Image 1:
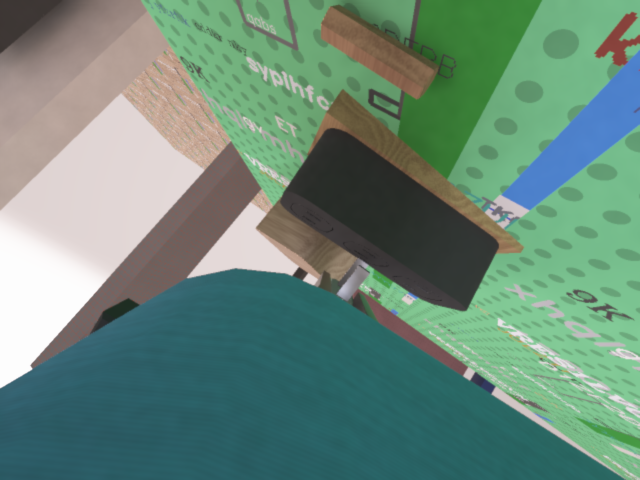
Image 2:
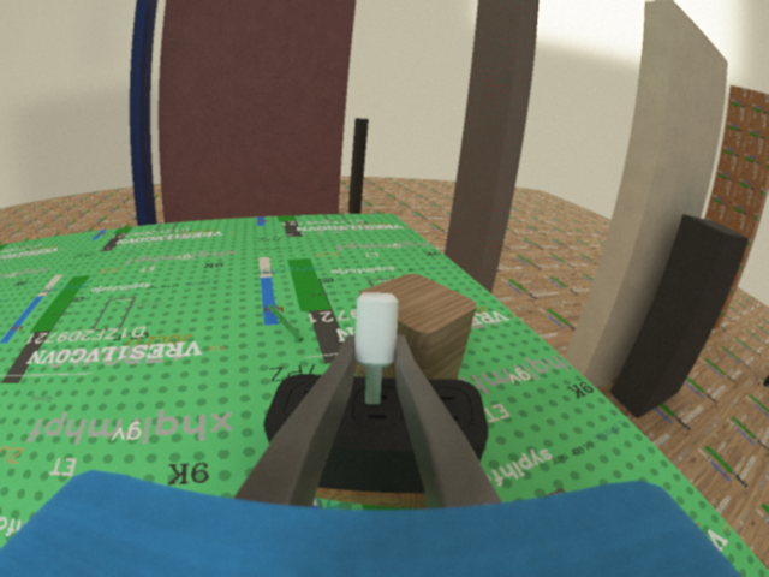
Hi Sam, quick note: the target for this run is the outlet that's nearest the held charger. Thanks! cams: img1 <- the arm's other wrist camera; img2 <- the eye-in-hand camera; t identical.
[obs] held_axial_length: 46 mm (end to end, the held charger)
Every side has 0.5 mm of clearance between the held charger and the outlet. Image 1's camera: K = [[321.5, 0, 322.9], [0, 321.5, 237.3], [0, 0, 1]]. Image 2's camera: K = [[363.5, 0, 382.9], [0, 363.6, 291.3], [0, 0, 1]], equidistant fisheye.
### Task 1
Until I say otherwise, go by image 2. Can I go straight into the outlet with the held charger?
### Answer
Not yet. Swing the held charger's rear end 3° left and 24° to the near side, pivoting on its leading end. Turn it 3° clockwise, as seen from its rear end. Shift the held charger 2.4 mm right. Then push it straight in.
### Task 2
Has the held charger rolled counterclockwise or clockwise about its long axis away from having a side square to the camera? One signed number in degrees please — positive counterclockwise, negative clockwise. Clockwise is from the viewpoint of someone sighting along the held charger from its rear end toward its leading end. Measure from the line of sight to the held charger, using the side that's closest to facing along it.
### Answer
0
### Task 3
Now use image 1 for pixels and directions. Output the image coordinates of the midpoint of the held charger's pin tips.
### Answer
[364, 264]
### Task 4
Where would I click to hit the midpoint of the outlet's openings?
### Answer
[364, 254]
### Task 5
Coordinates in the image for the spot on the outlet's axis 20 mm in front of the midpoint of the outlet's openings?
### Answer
[343, 289]
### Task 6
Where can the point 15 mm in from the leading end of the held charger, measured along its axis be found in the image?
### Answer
[345, 287]
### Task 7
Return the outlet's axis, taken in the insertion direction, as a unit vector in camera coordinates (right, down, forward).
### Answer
[0.52, -0.83, 0.17]
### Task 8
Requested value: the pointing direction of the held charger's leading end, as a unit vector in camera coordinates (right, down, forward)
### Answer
[0.58, -0.78, -0.23]
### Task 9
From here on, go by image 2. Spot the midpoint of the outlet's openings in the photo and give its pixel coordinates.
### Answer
[378, 405]
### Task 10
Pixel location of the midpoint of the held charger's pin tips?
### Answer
[372, 398]
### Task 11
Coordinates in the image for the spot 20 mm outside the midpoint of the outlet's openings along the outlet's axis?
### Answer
[377, 372]
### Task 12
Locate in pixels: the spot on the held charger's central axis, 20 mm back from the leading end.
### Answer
[374, 355]
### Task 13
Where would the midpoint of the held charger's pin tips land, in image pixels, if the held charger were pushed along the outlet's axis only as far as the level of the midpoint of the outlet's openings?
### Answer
[372, 405]
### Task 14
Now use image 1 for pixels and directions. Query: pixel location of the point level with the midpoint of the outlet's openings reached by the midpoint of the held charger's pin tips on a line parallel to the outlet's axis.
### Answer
[368, 256]
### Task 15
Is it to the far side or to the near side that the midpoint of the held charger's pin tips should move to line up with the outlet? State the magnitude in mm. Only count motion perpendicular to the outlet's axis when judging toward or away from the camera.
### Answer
0.6 mm to the near side
